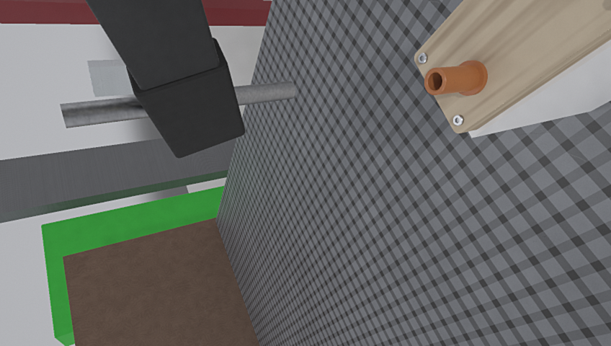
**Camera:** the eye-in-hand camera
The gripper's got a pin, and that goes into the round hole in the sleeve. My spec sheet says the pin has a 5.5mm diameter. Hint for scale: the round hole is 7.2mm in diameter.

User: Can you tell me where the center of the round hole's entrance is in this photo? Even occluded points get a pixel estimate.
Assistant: (434, 81)
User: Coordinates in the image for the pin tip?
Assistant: (290, 89)
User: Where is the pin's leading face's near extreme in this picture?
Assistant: (295, 89)
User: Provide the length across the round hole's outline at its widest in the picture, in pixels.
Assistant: 18 px
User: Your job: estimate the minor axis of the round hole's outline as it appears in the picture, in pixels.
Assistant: 14 px
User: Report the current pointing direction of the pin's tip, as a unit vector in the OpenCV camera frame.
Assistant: [0.83, -0.22, 0.51]
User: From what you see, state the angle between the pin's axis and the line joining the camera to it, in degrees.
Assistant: 59.3°
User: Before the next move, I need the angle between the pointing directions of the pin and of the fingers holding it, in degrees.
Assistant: 69.3°
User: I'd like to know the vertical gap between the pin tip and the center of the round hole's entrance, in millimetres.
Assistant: 68 mm
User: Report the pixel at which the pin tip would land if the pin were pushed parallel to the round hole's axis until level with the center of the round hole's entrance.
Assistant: (438, 77)
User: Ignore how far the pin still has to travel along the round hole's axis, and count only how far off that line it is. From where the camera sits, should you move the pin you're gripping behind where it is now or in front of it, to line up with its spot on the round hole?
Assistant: Behind
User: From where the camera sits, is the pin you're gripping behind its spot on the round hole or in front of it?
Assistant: In front
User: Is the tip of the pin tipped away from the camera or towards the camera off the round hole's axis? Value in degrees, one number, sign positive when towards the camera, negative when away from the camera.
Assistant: -2.2
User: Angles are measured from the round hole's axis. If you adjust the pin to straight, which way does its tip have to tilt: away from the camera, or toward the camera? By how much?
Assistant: Toward the camera, 2.2 degrees
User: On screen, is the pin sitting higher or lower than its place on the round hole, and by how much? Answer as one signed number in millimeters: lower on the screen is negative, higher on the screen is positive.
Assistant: +2 mm
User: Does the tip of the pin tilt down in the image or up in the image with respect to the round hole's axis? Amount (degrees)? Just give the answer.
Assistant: Up, 1.3°
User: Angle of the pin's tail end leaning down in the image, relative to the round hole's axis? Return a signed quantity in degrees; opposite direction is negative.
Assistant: 1.3
